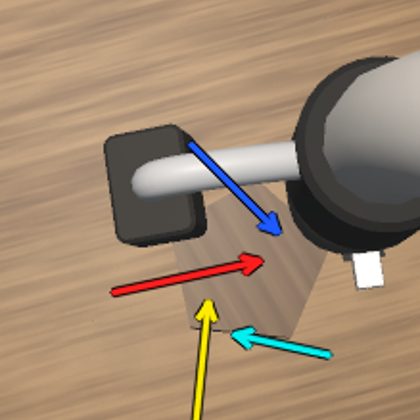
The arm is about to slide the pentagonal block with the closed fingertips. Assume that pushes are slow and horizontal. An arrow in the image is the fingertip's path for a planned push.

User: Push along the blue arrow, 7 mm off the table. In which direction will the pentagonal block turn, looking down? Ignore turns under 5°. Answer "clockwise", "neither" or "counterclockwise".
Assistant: clockwise
